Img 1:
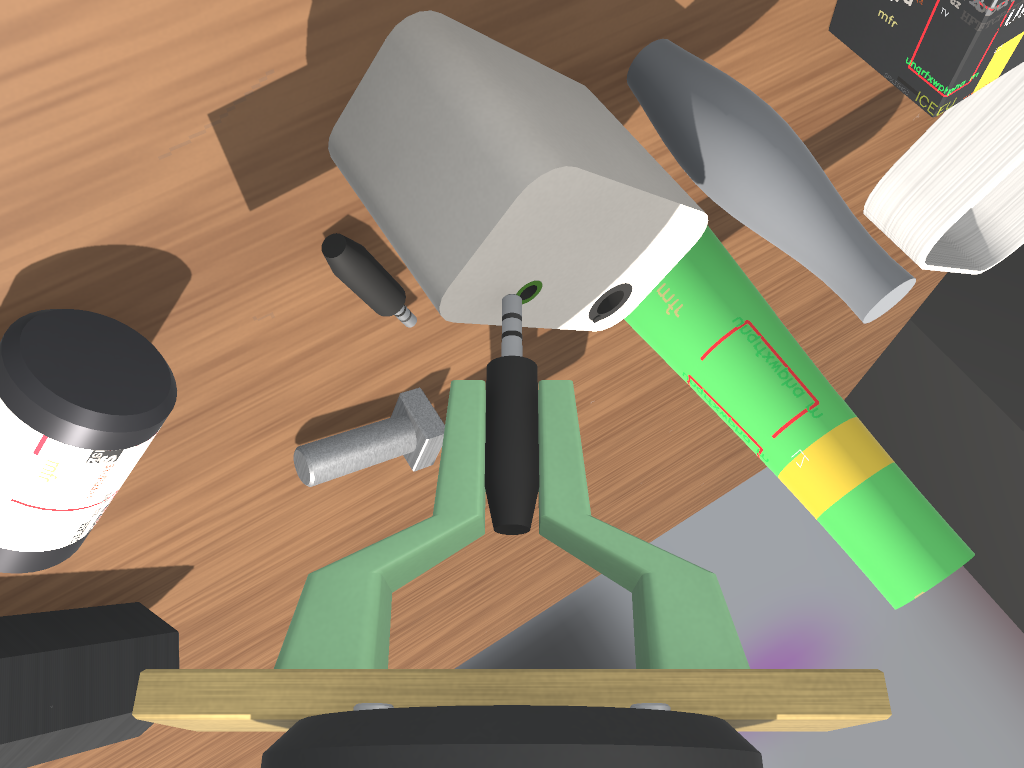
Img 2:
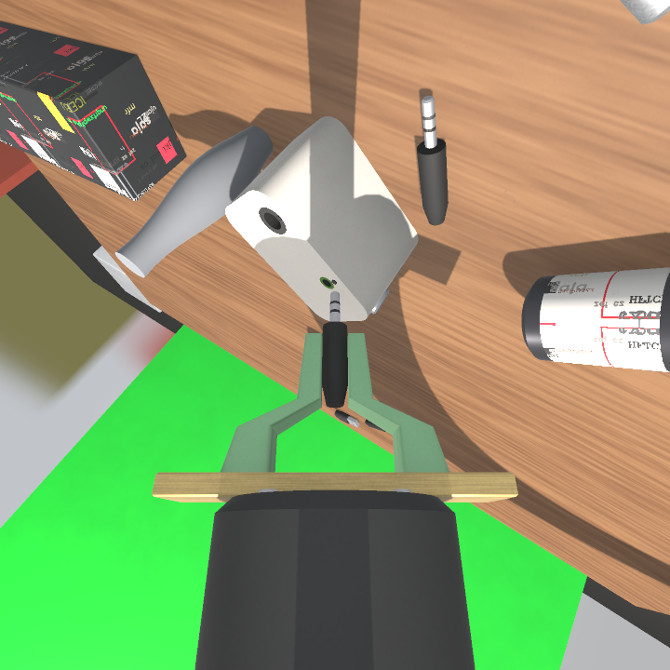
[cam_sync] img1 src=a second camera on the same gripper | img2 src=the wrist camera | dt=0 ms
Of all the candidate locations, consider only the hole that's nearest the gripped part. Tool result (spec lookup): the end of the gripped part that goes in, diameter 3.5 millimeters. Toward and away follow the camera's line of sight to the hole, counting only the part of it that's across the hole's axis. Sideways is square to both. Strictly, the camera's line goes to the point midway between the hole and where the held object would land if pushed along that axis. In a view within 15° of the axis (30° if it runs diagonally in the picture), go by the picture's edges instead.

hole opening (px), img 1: [528, 292]
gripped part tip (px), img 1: [512, 297]
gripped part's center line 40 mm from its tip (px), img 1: [512, 517]
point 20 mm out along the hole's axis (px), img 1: [591, 375]
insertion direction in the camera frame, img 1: [-0.53, -0.75, 0.40]
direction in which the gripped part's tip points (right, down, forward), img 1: [0.00, -0.89, 0.45]
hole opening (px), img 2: [326, 283]
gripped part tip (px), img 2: [334, 293]
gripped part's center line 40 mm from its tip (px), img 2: [334, 399]
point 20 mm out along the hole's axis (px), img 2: [295, 324]
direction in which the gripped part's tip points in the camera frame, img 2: [0.00, -0.89, 0.45]
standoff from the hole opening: 0.8 mm
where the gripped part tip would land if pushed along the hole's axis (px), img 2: [336, 291]
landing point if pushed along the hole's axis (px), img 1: [509, 294]

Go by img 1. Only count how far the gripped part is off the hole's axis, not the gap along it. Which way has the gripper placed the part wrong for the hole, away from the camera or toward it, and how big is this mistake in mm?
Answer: Toward the camera, 3.7 mm.

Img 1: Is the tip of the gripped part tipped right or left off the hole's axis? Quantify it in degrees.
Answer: right, 30.3 degrees

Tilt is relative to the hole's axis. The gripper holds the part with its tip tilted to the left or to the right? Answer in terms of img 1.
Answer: The tip is tilted to the right.

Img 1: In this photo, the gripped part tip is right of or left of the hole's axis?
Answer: left

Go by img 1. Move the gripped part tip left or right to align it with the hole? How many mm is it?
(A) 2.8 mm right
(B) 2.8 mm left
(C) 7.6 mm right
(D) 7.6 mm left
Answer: A

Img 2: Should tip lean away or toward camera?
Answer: toward
